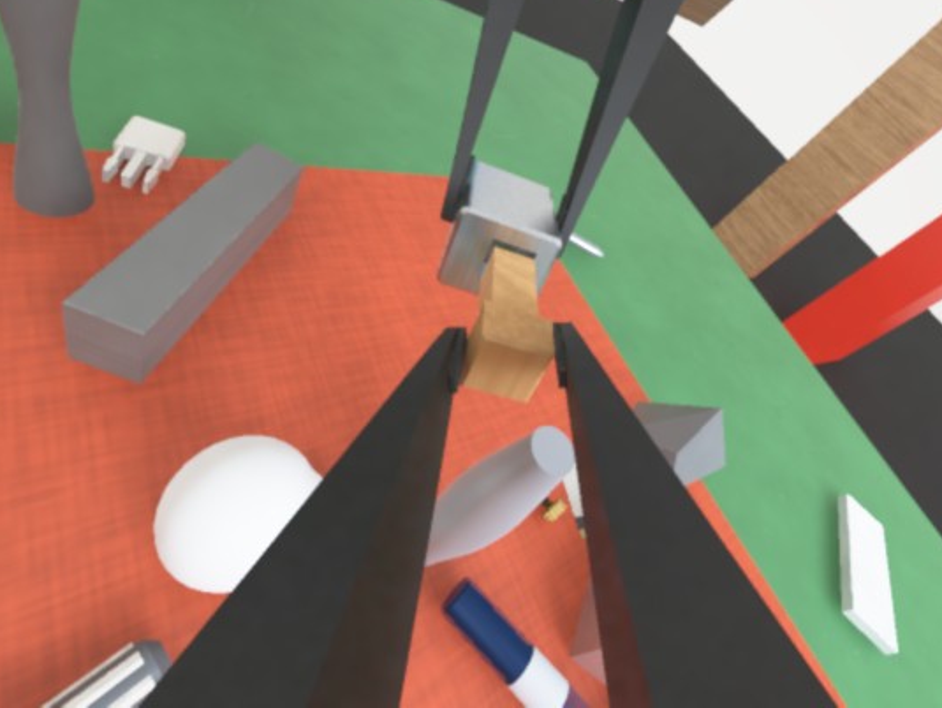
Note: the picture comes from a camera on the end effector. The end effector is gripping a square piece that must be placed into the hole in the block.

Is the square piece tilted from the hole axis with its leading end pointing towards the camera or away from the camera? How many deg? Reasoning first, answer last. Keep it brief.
If it were straight, the square piece would be seen about 28° from end-on
It's seen about 34° from end-on
Its tail end leans 34 - 28 = 6° away from the camera, so its leading end points towards the camera
Final answer: Towards, 6°

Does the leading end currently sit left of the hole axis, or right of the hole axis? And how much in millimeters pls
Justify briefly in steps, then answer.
Leading end at (507, 269), hole at (506, 265)
Gap along the axis ≈ 2.7 mm
Pushed straight in, it lands at (507, 265)
Its miss has a component of 0.4 px right
Scale that way ≈ 3.11 px/mm
Offset = 0.4 / 3.11 = 0.1 mm
Final answer: Right, 0.1 mm

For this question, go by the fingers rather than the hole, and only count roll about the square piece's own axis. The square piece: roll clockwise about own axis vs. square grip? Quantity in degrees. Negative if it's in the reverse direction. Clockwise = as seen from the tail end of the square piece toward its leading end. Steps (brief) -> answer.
Across its leading end, its midline runs from (487, 263) to (526, 276)
Square in the fingers, that would run from (486, 270) to (528, 269)
So it's rolled about 24° clockwise
Final answer: 24

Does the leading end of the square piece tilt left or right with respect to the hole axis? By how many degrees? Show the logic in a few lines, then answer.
Leading end at (507, 269)
30 mm back along its center line: (506, 332)
If it were straight, that would be at (506, 324)
The difference has a component of 0.1 px left
At about 3.77 px/mm, that's 0.1 / 3.77 = 0.0 mm
Its tail end leans asin(0.0 / 30) = 0° that way
Final answer: 0°

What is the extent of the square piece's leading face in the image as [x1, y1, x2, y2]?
[480, 246, 534, 291]

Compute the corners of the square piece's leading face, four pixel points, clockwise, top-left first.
(494, 246), (534, 259), (518, 291), (480, 279)

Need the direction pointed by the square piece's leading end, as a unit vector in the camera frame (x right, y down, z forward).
[-0.02, -0.56, 0.83]

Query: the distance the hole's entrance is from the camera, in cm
15.8 cm

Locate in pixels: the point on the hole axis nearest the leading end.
(506, 269)
